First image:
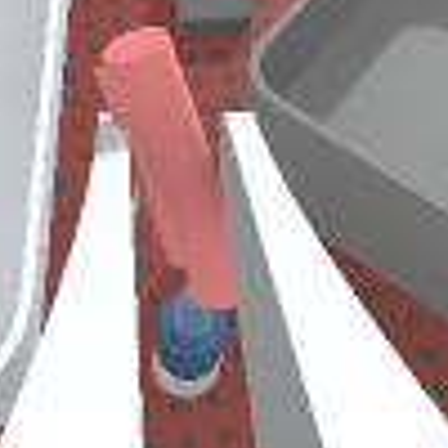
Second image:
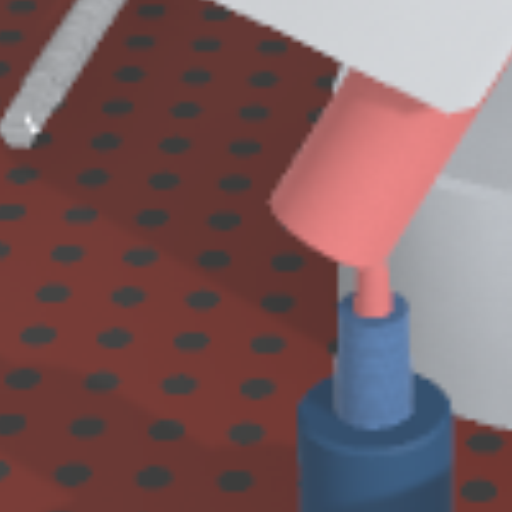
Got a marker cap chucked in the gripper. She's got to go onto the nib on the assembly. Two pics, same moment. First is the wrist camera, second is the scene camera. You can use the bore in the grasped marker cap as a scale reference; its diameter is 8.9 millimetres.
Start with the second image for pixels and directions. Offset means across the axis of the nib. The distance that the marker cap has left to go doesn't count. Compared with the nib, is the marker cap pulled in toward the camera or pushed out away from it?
Pulled in

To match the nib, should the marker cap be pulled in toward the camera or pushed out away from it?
Pushed out

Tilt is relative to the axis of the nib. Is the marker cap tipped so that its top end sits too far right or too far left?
right

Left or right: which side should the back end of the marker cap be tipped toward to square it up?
Left

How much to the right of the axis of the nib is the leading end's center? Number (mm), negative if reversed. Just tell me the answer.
-5

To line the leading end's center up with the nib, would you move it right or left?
Right

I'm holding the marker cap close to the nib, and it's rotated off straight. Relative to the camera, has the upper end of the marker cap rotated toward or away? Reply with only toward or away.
away

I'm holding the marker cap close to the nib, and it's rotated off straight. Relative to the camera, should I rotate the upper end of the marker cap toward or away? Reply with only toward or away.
toward
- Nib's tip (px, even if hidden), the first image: [198, 282]
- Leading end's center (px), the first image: [226, 289]
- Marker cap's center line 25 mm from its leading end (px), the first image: [189, 190]
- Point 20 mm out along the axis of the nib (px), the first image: [205, 237]
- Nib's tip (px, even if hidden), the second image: [372, 239]
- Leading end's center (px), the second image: [325, 234]
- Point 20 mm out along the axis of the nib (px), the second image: [369, 62]
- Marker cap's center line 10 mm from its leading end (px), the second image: [377, 149]
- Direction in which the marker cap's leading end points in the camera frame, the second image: [-0.53, 0.83, 0.19]
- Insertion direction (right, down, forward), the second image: [-0.04, 0.88, 0.48]
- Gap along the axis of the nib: 3 mm
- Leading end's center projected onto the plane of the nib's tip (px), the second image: [325, 264]
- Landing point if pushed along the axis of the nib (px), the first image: [225, 296]

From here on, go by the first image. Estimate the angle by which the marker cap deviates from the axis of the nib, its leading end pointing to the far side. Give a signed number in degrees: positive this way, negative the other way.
-23

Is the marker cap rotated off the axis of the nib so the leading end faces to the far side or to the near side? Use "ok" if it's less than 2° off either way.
Near side
